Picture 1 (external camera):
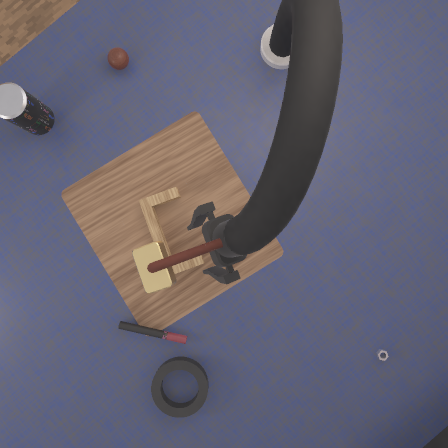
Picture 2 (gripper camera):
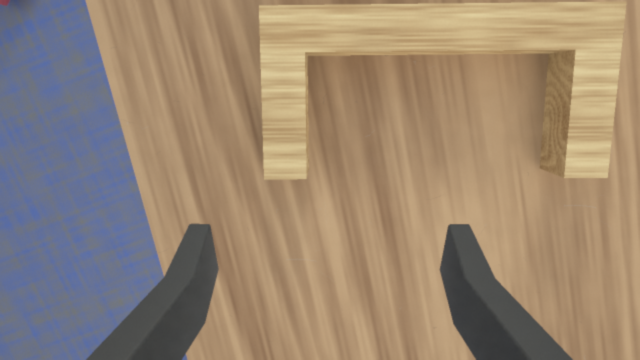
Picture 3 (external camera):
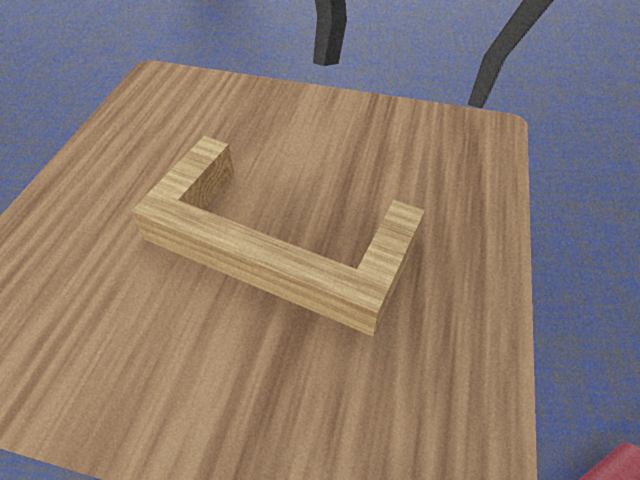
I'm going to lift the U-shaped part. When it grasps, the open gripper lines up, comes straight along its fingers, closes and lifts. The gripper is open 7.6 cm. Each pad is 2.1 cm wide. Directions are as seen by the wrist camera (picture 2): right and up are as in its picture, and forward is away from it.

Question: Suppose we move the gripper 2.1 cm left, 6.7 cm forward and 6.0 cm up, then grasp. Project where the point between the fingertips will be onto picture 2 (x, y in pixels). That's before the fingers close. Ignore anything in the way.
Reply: (281, 101)

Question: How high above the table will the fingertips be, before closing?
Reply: 2.6 cm

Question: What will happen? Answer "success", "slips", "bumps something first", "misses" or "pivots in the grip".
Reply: success
